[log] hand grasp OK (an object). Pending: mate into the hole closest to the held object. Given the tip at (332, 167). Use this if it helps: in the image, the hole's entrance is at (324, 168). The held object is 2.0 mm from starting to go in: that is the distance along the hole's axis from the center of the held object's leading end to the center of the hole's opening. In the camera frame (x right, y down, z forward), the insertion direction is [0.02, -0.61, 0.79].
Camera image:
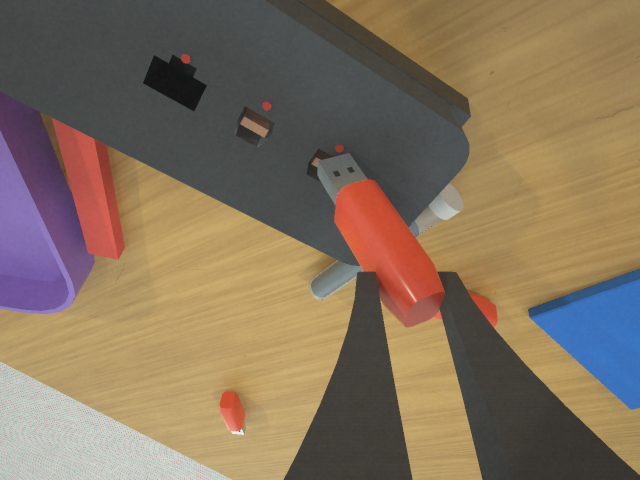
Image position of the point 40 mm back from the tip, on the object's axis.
(418, 299)
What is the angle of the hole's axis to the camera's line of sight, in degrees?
29.1 degrees
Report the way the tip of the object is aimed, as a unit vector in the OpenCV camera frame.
[-0.40, -0.72, 0.57]
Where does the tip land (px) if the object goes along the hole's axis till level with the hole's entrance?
(332, 163)
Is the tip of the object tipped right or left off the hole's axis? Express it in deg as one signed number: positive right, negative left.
-24.8
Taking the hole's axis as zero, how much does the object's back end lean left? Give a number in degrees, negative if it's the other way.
-24.8
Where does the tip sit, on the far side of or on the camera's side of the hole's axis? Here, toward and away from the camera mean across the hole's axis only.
Camera's side
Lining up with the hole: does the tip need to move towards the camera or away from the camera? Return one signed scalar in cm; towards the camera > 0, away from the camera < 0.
-0.1
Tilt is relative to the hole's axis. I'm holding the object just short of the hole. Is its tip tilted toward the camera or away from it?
Toward the camera.
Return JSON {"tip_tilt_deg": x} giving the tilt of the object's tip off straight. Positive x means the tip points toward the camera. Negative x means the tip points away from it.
{"tip_tilt_deg": 14.1}
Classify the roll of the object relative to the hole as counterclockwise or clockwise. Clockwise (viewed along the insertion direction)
Counterclockwise
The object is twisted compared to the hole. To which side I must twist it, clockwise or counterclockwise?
Clockwise
